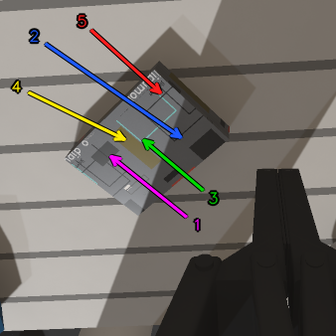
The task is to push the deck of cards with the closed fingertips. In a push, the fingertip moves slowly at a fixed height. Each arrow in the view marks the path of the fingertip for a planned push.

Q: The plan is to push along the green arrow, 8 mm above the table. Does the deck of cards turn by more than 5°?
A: No.
